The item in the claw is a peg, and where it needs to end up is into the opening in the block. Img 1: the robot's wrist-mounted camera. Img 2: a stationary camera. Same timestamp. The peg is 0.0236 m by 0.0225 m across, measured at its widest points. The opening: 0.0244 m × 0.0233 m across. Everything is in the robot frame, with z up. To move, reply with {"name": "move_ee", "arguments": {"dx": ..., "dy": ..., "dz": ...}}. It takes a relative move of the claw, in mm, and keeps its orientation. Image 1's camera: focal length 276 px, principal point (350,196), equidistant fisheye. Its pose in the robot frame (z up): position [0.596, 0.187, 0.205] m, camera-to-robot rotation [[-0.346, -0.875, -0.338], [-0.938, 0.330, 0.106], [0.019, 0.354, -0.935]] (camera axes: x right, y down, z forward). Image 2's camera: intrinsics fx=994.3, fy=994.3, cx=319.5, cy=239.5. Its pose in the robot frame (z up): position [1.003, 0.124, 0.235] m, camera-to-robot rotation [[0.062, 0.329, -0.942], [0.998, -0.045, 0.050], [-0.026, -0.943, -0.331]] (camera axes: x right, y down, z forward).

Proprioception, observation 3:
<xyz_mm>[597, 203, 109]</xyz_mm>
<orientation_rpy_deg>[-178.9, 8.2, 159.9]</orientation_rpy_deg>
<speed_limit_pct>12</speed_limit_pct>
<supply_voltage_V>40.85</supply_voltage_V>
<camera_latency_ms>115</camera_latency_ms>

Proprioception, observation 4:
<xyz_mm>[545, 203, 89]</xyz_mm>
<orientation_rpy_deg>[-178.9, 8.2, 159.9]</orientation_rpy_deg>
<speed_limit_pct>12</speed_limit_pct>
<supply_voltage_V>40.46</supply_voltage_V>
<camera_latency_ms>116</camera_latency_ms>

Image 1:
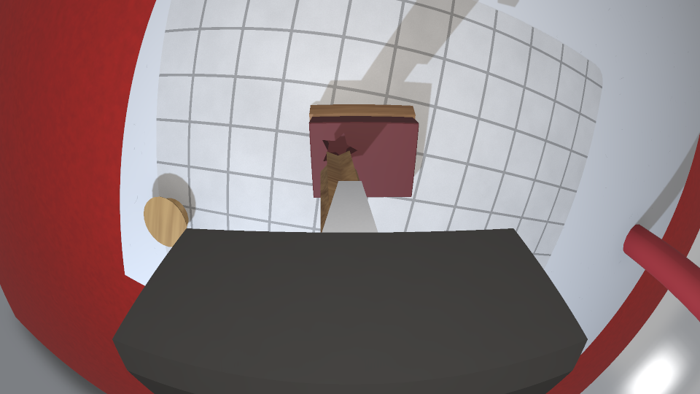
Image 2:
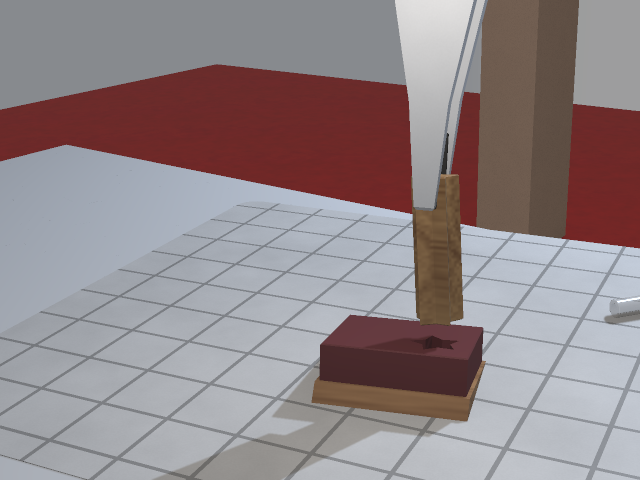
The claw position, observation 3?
[597, 203, 109]
